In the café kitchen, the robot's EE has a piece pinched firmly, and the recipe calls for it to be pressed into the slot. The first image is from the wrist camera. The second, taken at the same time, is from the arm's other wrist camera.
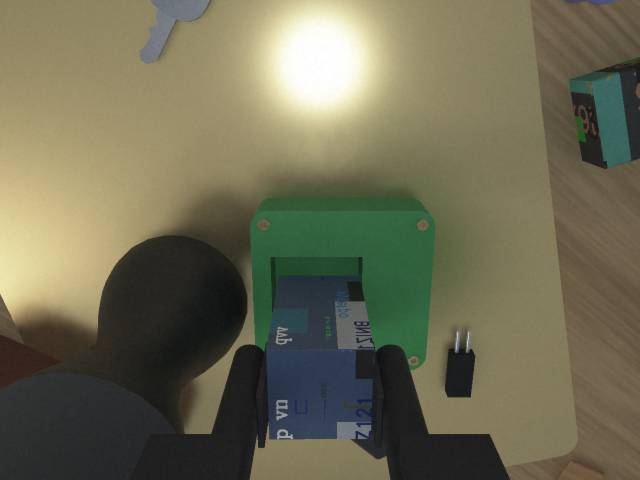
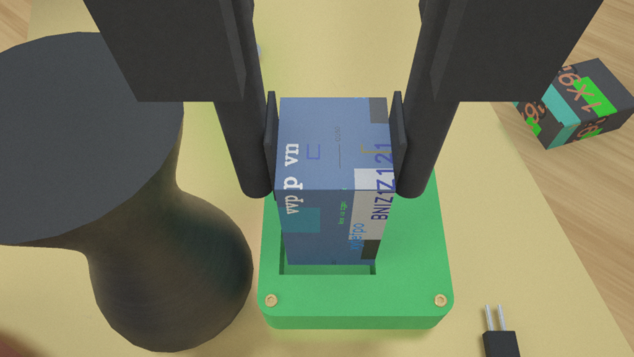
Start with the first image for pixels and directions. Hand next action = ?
It's lined up and straight, so push it straight in.

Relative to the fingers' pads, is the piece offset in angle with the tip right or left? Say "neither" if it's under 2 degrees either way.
neither

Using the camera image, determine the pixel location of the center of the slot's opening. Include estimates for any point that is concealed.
(316, 299)

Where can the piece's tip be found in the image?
(319, 311)

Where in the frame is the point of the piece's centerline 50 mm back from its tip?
(320, 383)

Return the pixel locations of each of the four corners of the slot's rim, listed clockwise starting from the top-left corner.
(270, 256), (362, 256), (360, 338), (273, 338)

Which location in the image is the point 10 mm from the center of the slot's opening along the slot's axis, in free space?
(316, 309)

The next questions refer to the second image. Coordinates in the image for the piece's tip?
(330, 226)

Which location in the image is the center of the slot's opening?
(327, 230)

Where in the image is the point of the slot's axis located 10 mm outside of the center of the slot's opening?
(327, 219)

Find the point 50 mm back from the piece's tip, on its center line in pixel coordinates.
(333, 153)

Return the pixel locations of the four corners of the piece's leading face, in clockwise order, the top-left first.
(291, 190), (369, 190), (373, 265), (288, 265)

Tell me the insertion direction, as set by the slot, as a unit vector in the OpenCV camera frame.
[0.00, 0.52, 0.86]

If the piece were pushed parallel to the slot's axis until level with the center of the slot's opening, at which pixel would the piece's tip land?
(330, 234)

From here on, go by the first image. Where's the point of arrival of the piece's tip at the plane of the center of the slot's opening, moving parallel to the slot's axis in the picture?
(319, 303)

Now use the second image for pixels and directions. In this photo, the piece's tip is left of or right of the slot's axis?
right
